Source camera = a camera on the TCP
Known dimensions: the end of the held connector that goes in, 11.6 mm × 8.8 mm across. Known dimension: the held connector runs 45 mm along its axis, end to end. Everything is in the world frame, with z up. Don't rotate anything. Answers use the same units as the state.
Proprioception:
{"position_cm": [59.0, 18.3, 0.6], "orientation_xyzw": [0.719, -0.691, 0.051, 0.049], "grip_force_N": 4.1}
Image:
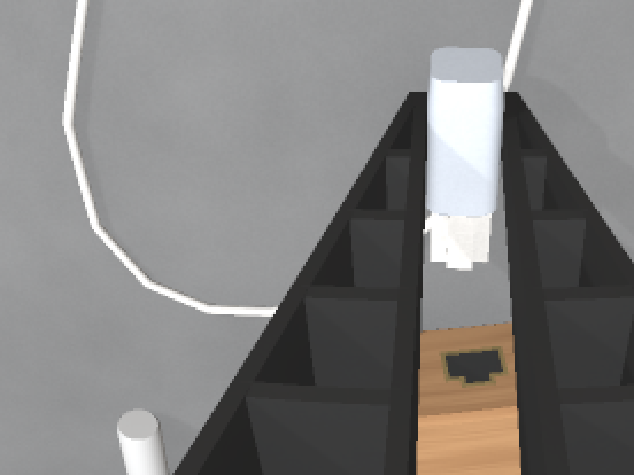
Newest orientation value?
[0.719, -0.691, 0.051, 0.049]

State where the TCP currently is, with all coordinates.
[59.0, 18.3, 0.6]
